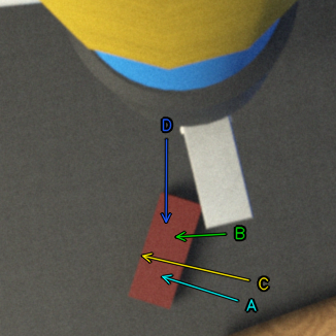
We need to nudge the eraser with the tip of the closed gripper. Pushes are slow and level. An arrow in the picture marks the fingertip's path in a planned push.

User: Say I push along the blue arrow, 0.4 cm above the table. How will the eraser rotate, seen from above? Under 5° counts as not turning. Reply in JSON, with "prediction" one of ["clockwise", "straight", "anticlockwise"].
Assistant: {"prediction": "straight"}
